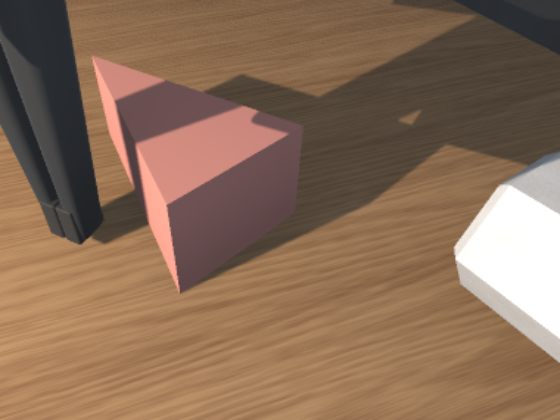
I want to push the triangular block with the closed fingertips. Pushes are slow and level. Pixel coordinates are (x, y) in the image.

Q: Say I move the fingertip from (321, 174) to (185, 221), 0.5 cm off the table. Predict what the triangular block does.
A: It slides, and turns clockwise by about 40° (seen from above).
